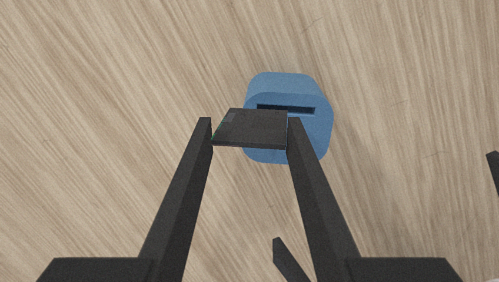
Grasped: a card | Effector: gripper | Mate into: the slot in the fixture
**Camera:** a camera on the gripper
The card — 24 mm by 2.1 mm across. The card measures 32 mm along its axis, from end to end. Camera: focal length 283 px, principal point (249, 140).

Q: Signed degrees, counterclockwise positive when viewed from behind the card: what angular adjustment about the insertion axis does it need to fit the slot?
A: -3
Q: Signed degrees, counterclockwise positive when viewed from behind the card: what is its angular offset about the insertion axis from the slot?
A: +3
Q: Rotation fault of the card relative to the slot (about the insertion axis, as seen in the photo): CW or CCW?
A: CCW
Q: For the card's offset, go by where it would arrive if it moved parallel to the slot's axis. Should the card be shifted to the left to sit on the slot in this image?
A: No
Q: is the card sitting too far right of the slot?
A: no
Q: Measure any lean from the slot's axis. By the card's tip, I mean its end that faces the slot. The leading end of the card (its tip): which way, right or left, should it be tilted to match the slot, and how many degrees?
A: Left, 5°
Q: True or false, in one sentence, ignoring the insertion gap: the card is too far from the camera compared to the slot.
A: False, it is not too far from the camera.
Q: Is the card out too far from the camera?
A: No
